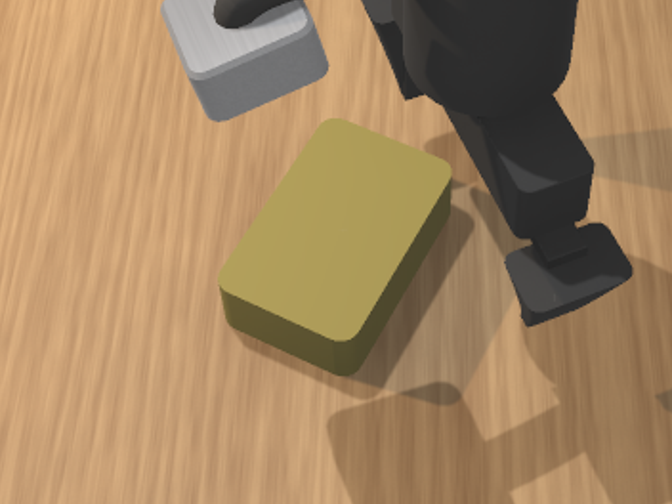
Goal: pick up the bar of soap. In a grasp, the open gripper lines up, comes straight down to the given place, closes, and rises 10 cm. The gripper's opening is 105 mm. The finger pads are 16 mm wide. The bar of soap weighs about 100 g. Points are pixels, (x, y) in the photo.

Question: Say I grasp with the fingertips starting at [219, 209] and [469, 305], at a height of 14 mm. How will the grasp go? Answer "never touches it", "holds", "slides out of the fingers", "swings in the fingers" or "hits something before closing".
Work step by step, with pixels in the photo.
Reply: Way in: clear.
The fingers overlap it by 12 mm from their tips.
Width at the pads: 57 mm
Once gripped, the pads press on it head-on.
Weight: about 100 g
Center of mass: [339, 242], 6 mm horizontally from the middle of where it's gripped
The pads can hold that.
Answer: holds
